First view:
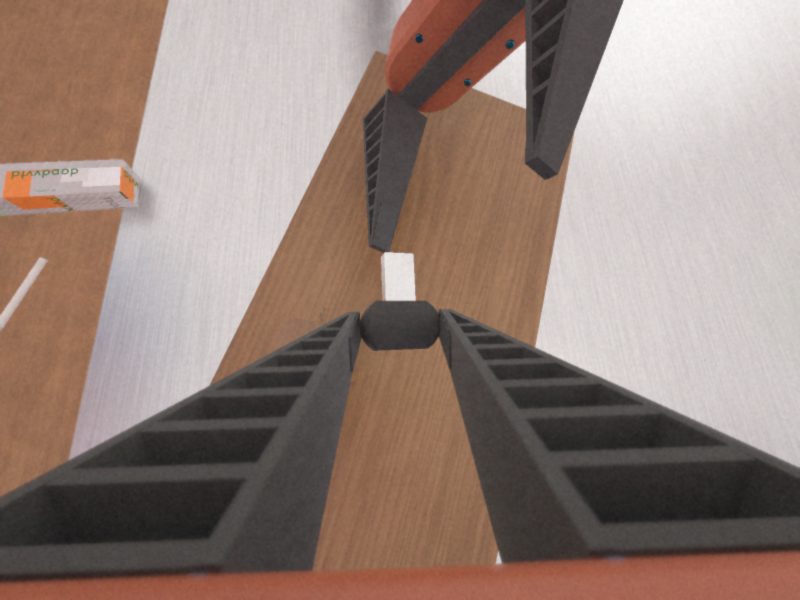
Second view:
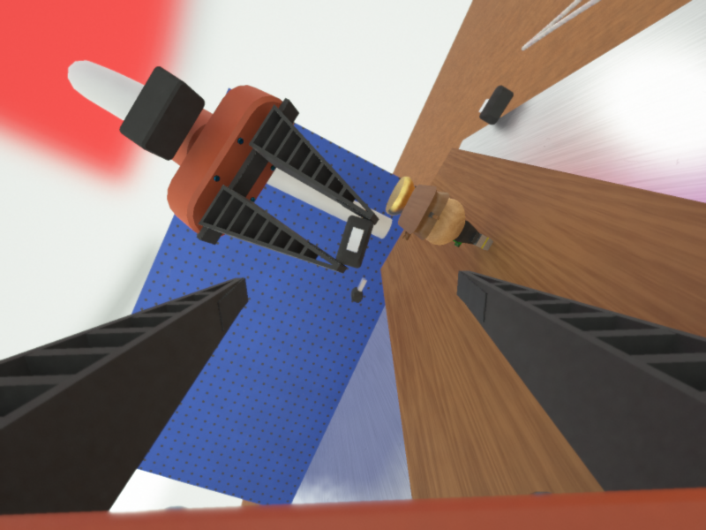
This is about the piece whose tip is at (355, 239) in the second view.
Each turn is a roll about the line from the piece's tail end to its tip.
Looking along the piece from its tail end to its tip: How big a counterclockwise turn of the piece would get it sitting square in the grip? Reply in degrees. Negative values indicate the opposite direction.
16
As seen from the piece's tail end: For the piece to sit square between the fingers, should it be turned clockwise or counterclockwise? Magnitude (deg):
counterclockwise, 16°
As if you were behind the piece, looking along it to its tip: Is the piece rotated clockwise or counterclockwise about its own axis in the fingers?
clockwise
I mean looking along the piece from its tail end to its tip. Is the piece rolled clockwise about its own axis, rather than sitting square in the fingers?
yes
